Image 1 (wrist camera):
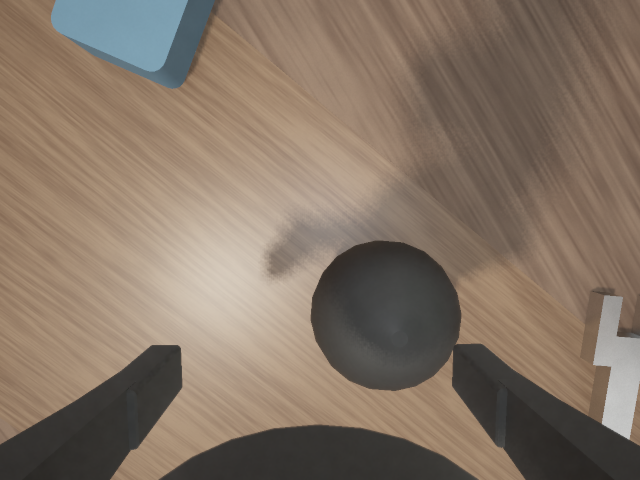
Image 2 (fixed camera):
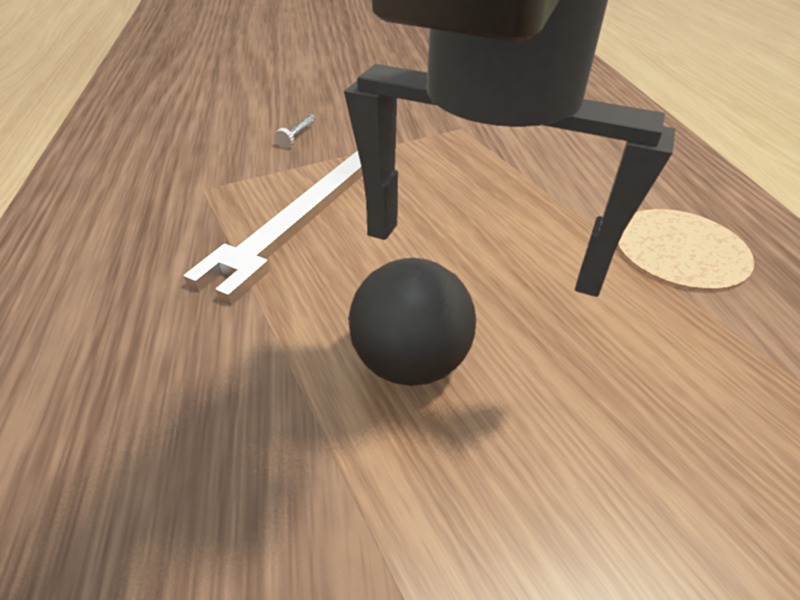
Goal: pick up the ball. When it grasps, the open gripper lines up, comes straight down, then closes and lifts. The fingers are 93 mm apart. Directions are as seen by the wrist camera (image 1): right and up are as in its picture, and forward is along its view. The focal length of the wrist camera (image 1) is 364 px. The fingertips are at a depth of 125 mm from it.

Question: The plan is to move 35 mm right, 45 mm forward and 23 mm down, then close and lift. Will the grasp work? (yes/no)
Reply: no

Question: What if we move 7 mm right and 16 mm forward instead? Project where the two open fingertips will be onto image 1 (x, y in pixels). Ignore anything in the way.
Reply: (215, 353) and (454, 352)

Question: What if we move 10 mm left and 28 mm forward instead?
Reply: (182, 343) and (403, 343)

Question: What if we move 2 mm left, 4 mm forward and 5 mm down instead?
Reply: (181, 377) and (442, 376)
